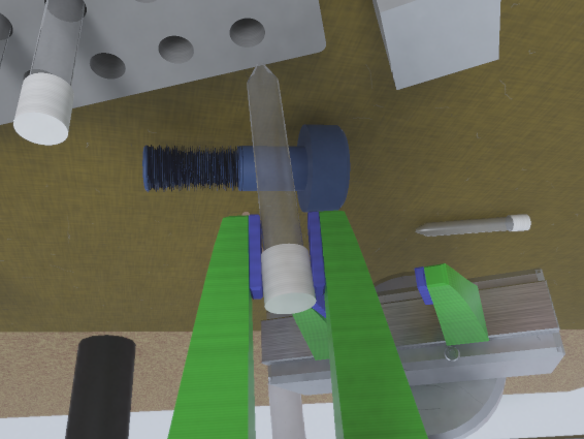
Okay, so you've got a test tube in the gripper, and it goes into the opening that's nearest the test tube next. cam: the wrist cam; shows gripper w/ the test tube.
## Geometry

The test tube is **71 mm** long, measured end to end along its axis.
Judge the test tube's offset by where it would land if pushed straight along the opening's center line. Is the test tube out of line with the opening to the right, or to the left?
right
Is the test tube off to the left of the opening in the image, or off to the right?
It's off to the right.
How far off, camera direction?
6.0 mm too far from the camera.
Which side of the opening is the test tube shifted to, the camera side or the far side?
The far side, 6.0 mm.
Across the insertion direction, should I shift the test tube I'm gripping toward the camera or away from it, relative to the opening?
I should shift it toward the camera.
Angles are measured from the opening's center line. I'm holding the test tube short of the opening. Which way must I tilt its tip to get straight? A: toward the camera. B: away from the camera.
A
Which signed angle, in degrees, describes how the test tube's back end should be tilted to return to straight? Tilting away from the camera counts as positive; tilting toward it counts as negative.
+2.9°
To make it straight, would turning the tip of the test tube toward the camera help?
Yes
